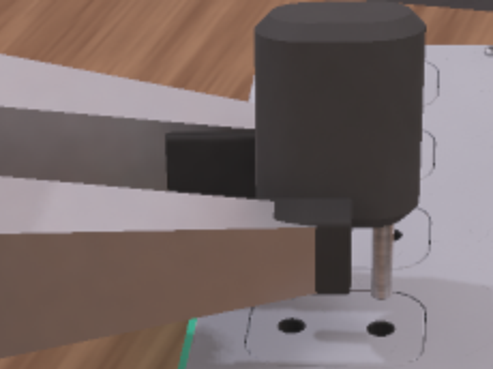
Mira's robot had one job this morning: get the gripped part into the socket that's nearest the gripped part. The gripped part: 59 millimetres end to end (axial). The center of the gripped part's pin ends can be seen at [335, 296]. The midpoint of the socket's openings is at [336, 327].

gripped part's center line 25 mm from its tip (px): [337, 182]
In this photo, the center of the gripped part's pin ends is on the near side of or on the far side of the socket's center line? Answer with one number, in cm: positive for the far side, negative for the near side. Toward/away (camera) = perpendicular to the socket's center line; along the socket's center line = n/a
-0.13
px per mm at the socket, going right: 4.7
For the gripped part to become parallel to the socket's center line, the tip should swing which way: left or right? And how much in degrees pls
0°
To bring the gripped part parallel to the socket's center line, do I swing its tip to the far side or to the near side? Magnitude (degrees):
9° to the far side
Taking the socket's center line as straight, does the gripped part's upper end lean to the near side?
no
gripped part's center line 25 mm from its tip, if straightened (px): [336, 191]
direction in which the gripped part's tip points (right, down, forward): [0.05, 0.87, 0.50]
